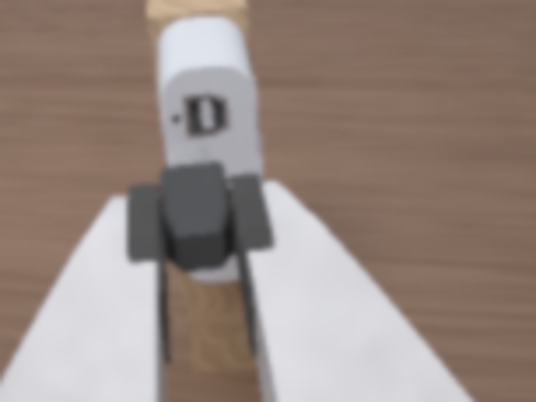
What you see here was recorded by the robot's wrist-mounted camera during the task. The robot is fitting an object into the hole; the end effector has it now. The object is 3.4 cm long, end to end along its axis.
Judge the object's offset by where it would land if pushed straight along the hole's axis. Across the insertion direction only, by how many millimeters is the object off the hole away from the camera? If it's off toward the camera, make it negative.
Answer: +1.4 mm
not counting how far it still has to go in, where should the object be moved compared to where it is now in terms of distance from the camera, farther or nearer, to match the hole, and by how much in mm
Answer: nearer, 1.4 mm
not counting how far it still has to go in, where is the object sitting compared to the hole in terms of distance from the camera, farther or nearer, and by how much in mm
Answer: farther, 1.4 mm
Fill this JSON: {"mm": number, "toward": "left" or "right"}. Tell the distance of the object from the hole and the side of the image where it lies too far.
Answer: {"mm": 4.2, "toward": "left"}
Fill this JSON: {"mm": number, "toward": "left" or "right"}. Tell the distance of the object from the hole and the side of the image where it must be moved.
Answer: {"mm": 4.2, "toward": "right"}
